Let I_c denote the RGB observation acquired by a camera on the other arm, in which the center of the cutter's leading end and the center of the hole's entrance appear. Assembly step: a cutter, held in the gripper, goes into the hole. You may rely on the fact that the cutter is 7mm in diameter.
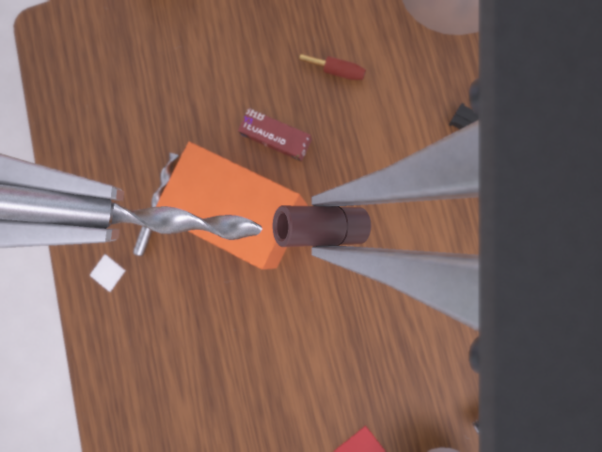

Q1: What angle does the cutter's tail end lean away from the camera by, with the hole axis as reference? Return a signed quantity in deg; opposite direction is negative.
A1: -4
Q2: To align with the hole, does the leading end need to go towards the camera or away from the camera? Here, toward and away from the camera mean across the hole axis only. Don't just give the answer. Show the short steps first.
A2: Leading end at (256, 230), hole at (280, 226)
Gap along the axis ≈ 4.7 mm
Pushed straight in, it lands at (270, 230)
Its miss has a component of 10.1 px away from the camera
Scale that way ≈ 1.56 px/mm
Offset = 10.1 / 1.56 = 6.5 mm
Final answer: Towards
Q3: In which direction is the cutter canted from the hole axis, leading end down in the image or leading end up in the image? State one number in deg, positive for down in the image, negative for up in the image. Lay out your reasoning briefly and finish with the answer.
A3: Leading end at (256, 230)
50 mm back along its center line: (52, 207)
If it were straight, that would be at (50, 232)
The difference has a component of 24.9 px up in the image
At about 4.52 px/mm, that's 24.9 / 4.52 = 5.5 mm
Its tail end leans asin(5.5 / 50) = 6° that way, so its leading end points down in the image
Final answer: +6
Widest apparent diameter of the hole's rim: 26 px
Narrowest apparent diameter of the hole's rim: 12 px
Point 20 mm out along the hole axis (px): (210, 226)
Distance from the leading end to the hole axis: 6.6 mm
